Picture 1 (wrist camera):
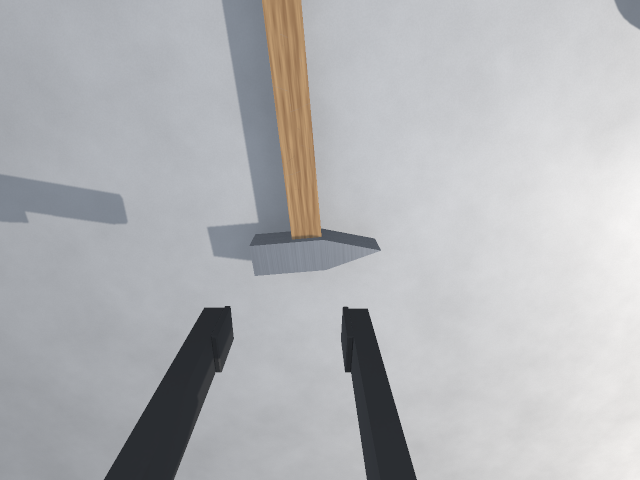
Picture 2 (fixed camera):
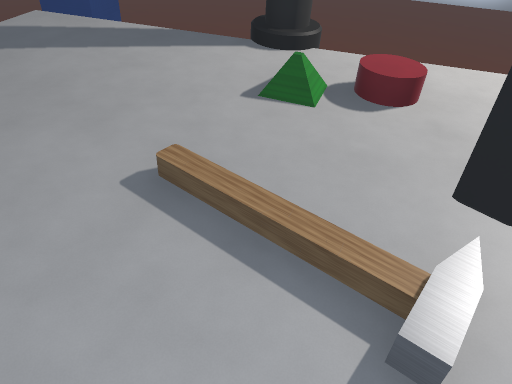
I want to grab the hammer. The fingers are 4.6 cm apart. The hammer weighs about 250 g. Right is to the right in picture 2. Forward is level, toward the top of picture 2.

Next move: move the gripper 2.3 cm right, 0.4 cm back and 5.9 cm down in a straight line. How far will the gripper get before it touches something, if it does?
All the way
